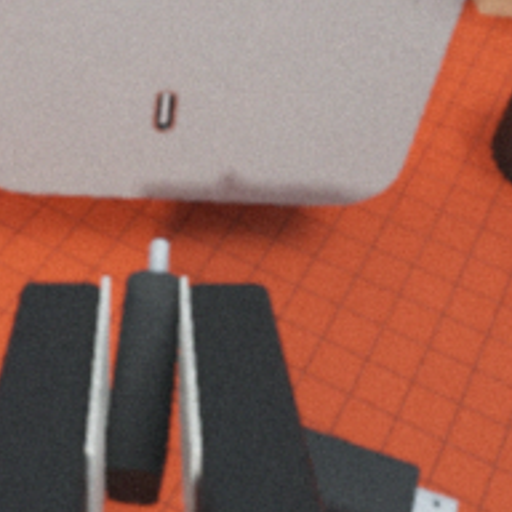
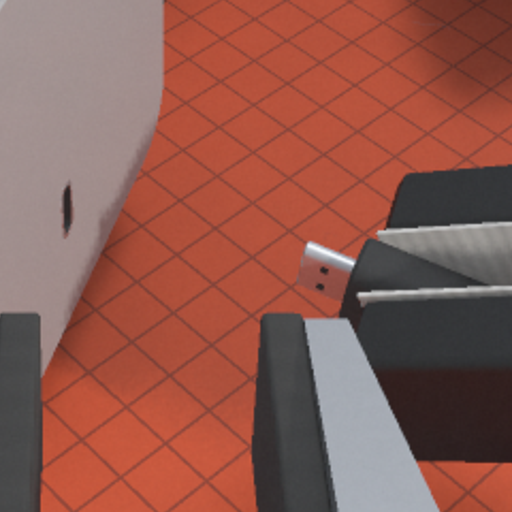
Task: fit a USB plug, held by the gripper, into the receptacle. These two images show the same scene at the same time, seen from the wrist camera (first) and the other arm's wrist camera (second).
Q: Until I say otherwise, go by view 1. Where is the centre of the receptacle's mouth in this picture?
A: (165, 111)
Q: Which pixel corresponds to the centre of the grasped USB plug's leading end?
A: (160, 255)
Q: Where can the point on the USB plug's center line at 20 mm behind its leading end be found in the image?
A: (145, 378)
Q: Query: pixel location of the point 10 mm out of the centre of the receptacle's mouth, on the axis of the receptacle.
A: (166, 152)
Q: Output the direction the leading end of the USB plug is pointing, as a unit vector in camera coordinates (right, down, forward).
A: [0.11, -0.80, 0.59]
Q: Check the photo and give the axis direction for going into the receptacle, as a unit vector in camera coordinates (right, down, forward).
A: [0.00, -0.73, 0.68]
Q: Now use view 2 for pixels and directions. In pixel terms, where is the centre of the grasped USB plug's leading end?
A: (302, 262)
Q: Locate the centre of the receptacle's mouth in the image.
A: (67, 209)
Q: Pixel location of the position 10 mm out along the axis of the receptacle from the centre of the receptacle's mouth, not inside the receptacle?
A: (134, 225)
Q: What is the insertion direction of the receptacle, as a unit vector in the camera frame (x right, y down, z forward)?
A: [-0.95, -0.19, 0.25]
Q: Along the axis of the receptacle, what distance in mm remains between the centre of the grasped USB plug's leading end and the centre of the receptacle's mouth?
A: 34 mm
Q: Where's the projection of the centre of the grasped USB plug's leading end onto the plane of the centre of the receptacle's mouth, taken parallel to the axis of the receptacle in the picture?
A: (61, 206)
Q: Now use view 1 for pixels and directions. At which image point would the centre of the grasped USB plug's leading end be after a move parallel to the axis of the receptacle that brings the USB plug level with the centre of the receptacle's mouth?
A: (156, 100)
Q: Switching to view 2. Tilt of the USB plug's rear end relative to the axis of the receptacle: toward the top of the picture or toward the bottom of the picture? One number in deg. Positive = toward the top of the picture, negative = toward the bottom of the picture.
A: -9
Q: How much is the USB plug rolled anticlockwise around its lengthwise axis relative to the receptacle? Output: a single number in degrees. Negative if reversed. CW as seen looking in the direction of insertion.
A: 4
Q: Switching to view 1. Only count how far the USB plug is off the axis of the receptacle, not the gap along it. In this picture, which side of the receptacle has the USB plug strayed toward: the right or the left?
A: It has strayed toward the left.
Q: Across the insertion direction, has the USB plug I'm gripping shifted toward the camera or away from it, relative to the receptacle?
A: It has shifted toward the camera.
